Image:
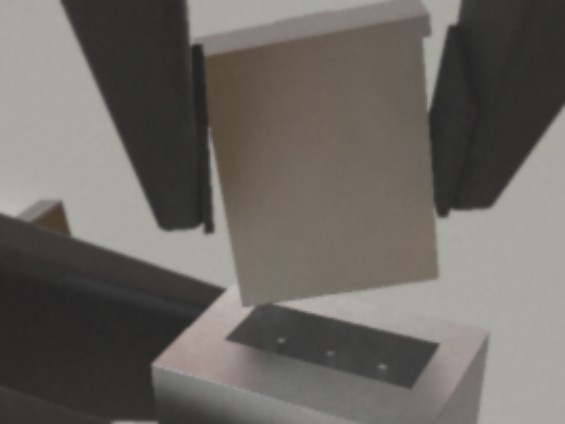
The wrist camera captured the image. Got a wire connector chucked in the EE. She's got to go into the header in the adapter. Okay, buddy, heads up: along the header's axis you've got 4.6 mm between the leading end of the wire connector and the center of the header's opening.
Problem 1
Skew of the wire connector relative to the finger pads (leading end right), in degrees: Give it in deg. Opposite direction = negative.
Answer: 7
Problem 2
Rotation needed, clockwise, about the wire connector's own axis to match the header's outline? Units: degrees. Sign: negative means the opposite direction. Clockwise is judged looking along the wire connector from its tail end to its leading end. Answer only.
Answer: 27
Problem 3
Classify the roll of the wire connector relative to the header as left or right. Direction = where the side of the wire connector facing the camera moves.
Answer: Right
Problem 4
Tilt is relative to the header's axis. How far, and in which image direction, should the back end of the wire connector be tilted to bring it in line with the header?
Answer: 8° to the right
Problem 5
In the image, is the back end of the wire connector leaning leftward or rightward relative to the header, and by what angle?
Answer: Leftward, 8°
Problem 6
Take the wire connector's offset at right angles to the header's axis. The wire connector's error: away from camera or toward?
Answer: Away from the camera.
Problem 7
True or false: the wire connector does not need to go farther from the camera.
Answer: True
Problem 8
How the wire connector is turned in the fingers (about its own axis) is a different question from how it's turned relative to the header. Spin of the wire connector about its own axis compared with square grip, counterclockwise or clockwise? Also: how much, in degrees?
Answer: Clockwise, 4°
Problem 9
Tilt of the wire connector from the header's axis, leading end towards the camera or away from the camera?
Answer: Towards
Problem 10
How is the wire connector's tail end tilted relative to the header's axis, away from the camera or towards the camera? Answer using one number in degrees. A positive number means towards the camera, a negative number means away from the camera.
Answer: -4
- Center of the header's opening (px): [330, 341]
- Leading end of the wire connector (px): [336, 277]
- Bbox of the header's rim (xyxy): [223, 300, 441, 389]
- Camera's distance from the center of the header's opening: 10.7 cm
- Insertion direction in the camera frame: [0.07, 0.80, 0.59]
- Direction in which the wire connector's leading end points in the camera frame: [0.19, 0.84, 0.51]
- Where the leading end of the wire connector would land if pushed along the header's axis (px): [335, 313]
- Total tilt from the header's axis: 9°
